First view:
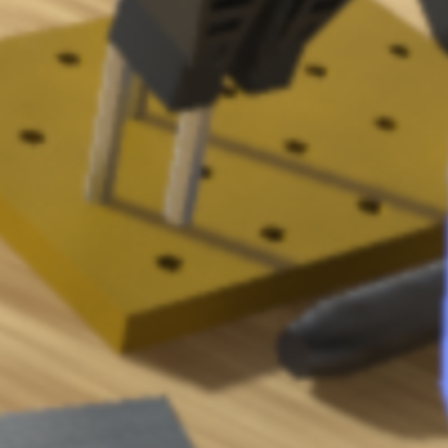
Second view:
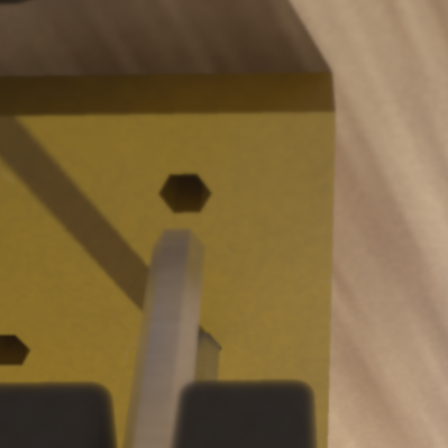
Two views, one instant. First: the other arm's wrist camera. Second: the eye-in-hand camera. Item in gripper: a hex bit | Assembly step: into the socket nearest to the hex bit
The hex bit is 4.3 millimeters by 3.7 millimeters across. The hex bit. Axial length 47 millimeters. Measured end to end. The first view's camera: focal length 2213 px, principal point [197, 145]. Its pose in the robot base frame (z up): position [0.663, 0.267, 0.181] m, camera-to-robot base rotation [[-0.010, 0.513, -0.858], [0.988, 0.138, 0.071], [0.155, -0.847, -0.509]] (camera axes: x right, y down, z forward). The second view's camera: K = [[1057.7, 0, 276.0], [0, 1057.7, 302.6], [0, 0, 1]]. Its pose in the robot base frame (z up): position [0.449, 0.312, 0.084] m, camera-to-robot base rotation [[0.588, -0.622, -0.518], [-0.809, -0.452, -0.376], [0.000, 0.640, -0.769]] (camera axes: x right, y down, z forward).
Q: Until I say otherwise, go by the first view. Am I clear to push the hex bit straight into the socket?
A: Yes. It's lined up and straight, so slide it straight in.
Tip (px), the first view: [177, 219]
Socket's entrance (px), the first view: [170, 263]
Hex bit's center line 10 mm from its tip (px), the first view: [188, 158]
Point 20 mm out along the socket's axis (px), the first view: [191, 143]
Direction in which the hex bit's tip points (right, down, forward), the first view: [-0.16, 0.85, 0.51]
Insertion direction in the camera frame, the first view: [-0.16, 0.85, 0.51]
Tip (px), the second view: [179, 245]
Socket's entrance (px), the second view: [185, 193]
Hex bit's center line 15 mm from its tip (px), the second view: [163, 372]
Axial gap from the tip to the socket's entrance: 7.5 mm
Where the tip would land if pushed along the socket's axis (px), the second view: [185, 194]
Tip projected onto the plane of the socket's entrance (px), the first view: [169, 263]
